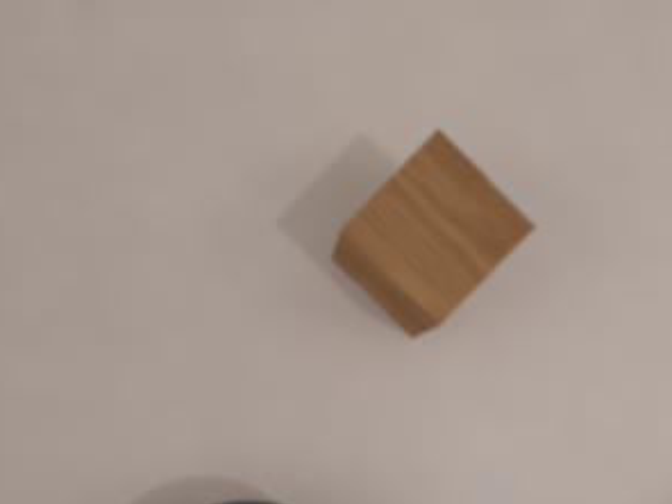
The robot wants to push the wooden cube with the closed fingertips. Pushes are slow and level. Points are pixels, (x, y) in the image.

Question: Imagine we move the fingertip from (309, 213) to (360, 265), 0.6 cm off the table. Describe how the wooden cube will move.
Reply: It slides, and turns counterclockwise by about 25° (seen from above).
